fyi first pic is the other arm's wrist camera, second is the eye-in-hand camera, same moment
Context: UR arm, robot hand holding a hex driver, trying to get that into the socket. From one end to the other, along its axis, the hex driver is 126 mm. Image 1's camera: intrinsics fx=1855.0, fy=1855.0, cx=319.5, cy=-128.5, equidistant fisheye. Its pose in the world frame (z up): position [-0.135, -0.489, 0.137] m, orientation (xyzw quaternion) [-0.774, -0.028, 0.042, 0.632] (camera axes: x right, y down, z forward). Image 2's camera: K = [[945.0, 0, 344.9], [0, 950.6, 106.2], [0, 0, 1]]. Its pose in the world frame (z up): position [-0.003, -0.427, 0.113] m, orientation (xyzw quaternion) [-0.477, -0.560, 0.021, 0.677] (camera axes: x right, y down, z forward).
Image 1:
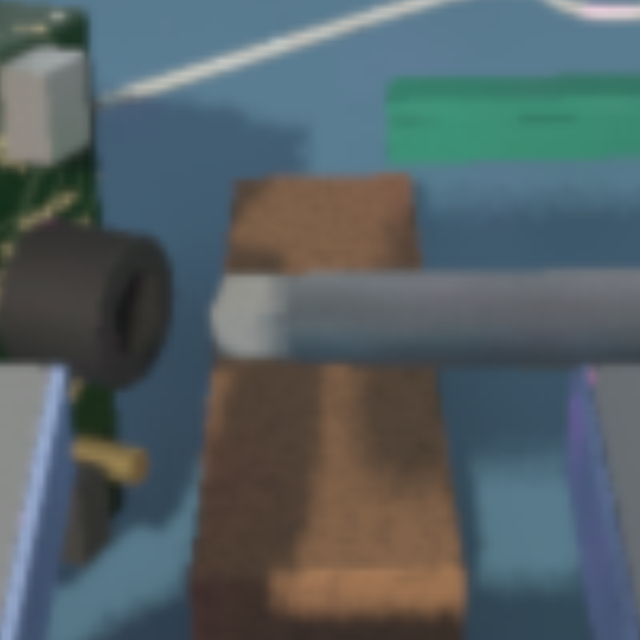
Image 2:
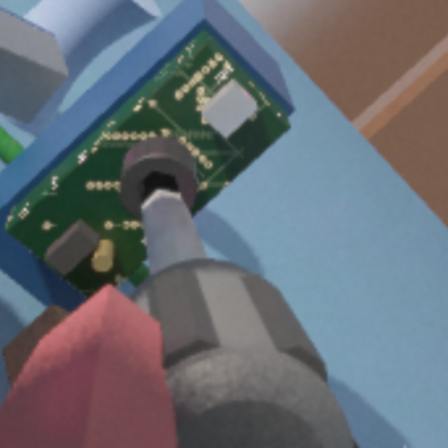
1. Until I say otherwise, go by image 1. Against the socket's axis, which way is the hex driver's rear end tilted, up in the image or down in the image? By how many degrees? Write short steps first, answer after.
Tip at [232, 317]
30 mm back along its center line: [480, 320]
If it were straight, that would be at [498, 362]
The difference has a component of 38.2 px up in the image
At about 10.01 px/mm, that's 38.2 / 10.01 = 3.8 mm
Its rear end leans asin(3.8 / 30) = 7° that way, so its tip points down in the image
=> 7 degrees up
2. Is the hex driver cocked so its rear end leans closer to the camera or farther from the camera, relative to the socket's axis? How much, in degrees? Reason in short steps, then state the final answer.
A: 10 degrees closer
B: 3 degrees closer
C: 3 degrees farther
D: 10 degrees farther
If it were straight, the hex driver would be seen about 64° from end-on
It's seen about 54° from end-on
Its rear end leans 64 - 54 = 10° closer to the camera, so its tip points farther from the camera
=> A
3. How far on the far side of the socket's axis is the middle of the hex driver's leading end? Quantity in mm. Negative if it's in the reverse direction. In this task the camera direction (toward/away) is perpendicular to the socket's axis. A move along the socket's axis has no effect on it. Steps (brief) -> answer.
Image 1: tip at [232, 317], socket at [137, 312]
Image 2: tip at [163, 210], socket at [158, 190]
Let g be the gap along the axis, d the offset away from image 1's camera, and s the offset downward in image 1
s ≈ -1.4 mm
In image 1 it looks 10.1 mm out along the axis: 0.88 g + 0.48 d = 10.1
In image 2 it looks 4.0 mm out along the axis: 0.38 g + 0.87 d + 0.31 s = 4.0
Solving: g = 11.4 mm, d = 0.1 mm
=> 0.1
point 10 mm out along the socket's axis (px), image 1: [218, 328]
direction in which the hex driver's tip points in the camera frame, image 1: [-0.83, 0.12, 0.54]
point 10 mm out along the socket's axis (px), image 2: [157, 208]
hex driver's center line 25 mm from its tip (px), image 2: [170, 235]
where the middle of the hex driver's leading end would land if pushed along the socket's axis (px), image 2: [164, 189]
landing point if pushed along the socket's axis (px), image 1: [140, 300]
